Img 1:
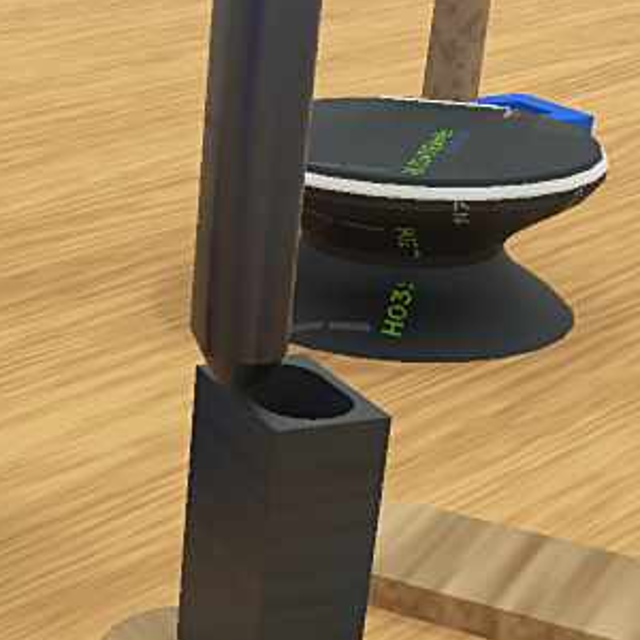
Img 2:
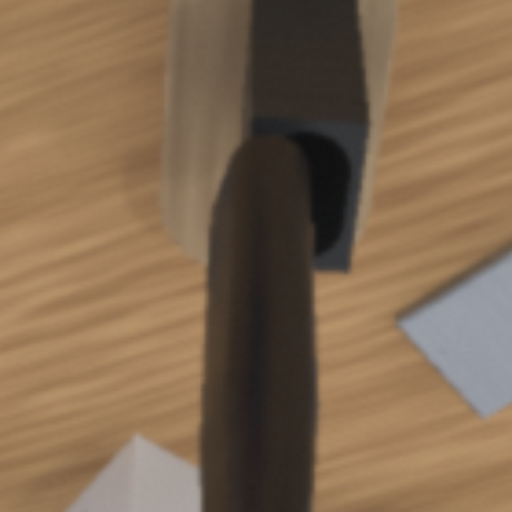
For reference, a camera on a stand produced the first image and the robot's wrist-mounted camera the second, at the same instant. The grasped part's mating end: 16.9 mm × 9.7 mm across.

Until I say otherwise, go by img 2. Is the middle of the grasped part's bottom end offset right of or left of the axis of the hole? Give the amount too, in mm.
5.3 mm left

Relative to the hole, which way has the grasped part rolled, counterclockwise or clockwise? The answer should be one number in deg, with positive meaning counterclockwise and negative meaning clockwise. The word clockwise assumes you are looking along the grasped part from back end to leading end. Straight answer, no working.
-13

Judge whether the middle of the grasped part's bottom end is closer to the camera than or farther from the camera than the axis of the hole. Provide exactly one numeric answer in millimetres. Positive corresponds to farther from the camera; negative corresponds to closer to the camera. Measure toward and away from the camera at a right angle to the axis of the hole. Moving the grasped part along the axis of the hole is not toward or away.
-3.9

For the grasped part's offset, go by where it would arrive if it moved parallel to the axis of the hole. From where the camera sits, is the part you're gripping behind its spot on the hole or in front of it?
In front

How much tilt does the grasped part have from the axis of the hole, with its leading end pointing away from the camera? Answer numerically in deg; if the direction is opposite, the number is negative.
0
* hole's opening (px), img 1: (290, 390)
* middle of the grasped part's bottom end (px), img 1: (235, 370)
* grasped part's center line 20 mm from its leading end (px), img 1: (249, 201)
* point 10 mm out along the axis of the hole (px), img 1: (298, 307)
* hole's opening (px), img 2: (302, 197)
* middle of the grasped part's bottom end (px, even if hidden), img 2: (259, 178)
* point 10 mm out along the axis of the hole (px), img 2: (303, 241)
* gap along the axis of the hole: 1.8 mm
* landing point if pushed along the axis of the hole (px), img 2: (259, 171)
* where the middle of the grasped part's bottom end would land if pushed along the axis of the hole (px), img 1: (233, 385)
